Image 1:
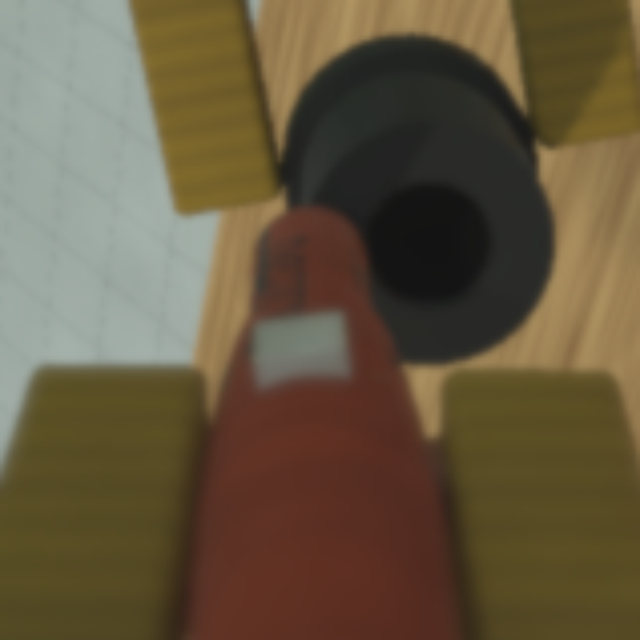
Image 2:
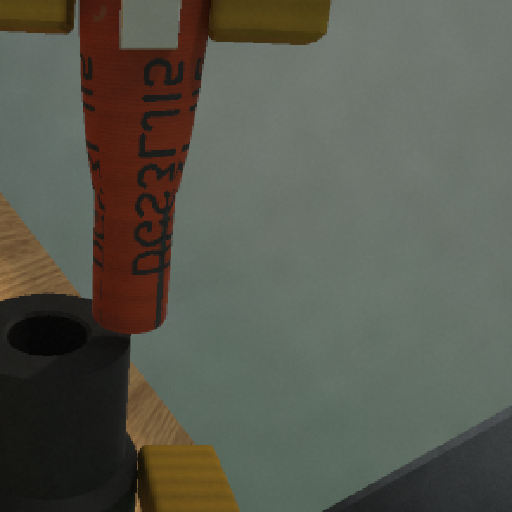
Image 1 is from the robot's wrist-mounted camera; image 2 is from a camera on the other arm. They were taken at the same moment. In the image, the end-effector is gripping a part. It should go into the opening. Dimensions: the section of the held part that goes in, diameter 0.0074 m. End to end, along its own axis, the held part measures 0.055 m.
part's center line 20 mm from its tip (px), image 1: (313, 386)
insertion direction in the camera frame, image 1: [-0.04, -0.14, 0.99]
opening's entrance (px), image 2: (47, 331)
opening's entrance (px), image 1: (430, 245)
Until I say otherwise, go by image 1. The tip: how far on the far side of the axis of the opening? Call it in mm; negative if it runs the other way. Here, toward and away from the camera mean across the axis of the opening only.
-1.4
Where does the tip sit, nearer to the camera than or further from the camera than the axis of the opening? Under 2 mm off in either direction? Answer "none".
none
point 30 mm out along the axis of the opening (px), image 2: (44, 29)
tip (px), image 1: (308, 258)
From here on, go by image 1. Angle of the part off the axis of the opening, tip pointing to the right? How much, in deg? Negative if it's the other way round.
0
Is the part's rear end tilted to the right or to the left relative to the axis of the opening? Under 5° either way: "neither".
neither
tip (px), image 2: (128, 315)
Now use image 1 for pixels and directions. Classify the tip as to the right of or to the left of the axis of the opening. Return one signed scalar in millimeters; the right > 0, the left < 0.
-8.2
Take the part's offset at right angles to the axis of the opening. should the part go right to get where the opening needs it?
yes
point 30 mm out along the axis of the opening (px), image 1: (486, 449)
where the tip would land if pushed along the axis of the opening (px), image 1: (308, 244)
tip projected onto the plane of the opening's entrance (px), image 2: (127, 339)
